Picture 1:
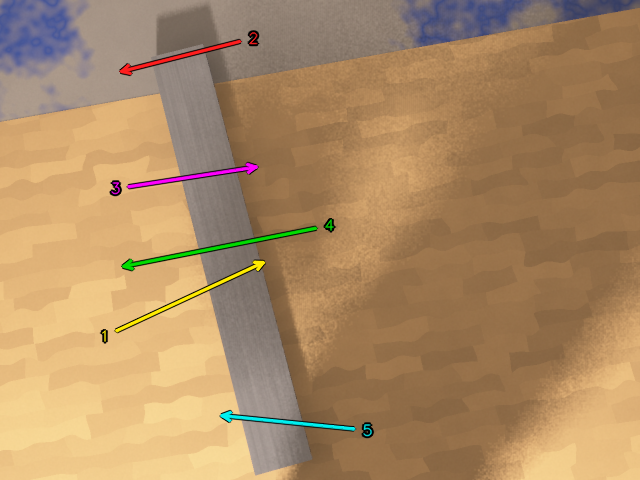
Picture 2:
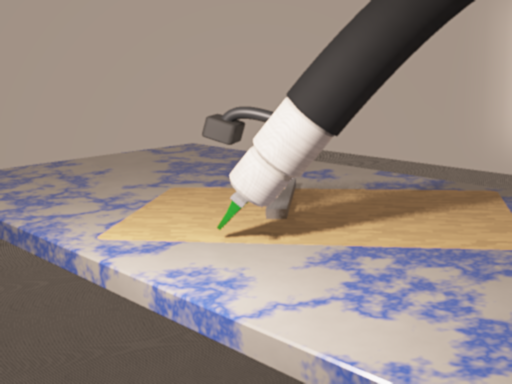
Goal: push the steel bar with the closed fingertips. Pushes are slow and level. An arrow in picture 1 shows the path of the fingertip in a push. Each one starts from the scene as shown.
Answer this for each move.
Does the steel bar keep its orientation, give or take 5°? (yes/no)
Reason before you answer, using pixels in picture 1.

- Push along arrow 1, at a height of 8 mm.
Center of mass: [229, 251]
Path: [116, 330] to [263, 262]
Looking along the push, its line passes 12 mm right of the center of mass.
Pushing on the right turns it counterclockwise.
Answer: no

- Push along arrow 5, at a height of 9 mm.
Center of mass: [229, 251]
Path: [353, 428] to [222, 415]
Looking along the push, its line passes 78 mm left of the center of mass.
Pushing on the left turns it clockwise.
Answer: no

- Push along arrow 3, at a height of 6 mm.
Center of mass: [229, 251]
Path: [128, 186] to [255, 167]
Looking along the push, its line passes 40 mm left of the center of mass.
Pushing on the left turns it clockwise.
Answer: no
